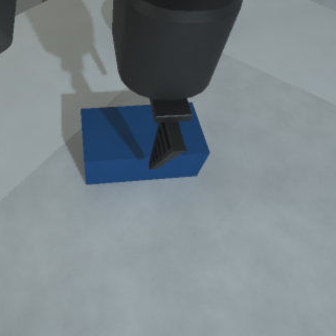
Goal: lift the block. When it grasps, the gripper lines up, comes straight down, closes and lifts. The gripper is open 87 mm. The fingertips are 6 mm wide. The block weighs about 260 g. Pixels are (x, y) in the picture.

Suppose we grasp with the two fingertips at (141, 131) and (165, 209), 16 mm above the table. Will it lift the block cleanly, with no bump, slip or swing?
No.
